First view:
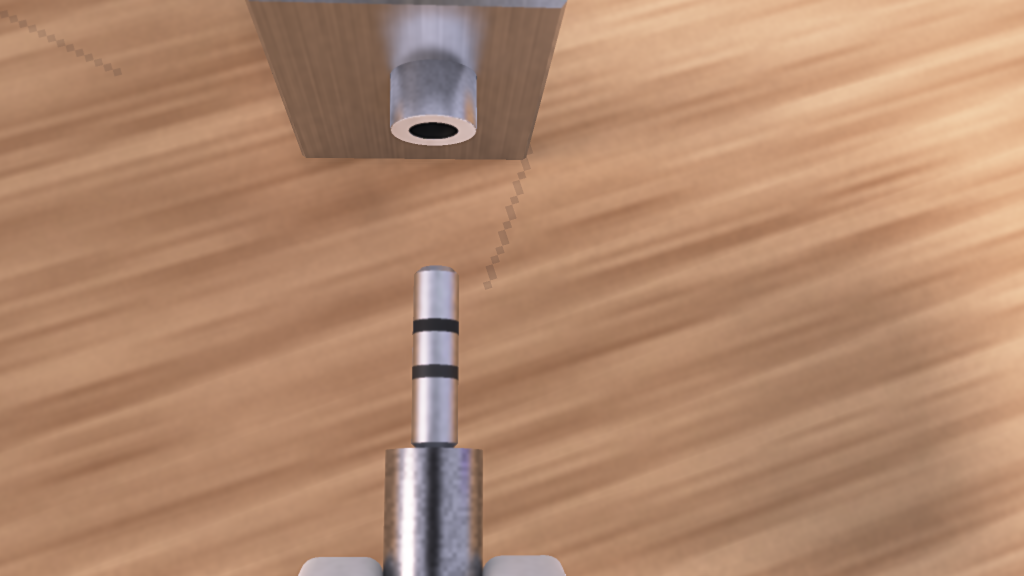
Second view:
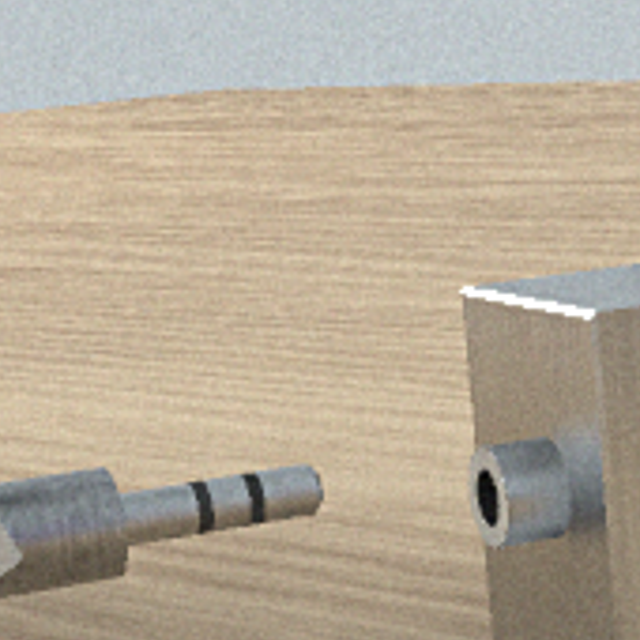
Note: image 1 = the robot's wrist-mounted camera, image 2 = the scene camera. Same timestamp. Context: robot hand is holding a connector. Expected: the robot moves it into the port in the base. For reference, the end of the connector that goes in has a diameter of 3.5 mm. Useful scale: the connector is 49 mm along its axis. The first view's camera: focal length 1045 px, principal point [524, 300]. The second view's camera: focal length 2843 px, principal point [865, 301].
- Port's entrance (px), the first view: [433, 130]
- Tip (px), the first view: [436, 269]
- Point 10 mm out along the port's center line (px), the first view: [433, 247]
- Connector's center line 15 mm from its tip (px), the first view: [434, 463]
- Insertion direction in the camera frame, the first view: [-0.02, -0.98, 0.19]
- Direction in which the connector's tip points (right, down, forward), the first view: [0.00, -0.98, 0.19]
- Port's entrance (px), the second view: [488, 497]
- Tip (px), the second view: [316, 487]
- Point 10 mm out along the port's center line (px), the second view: [352, 521]
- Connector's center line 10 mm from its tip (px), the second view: [171, 512]
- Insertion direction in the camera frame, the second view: [0.86, -0.13, 0.50]
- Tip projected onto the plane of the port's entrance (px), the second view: [486, 459]
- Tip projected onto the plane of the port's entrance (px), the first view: [436, 118]

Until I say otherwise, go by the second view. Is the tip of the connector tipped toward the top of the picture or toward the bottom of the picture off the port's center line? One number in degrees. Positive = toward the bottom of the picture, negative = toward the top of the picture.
0

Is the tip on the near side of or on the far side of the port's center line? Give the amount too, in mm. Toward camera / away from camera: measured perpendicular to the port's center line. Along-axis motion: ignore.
0.7 mm to the near side

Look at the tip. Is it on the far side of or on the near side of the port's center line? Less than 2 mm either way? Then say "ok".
ok

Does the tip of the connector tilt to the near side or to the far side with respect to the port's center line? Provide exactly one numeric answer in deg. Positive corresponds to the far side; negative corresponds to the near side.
-1

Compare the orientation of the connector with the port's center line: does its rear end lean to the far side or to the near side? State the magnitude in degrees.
1° to the far side

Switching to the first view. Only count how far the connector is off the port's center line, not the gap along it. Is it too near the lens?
Yes

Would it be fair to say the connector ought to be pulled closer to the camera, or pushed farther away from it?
pushed
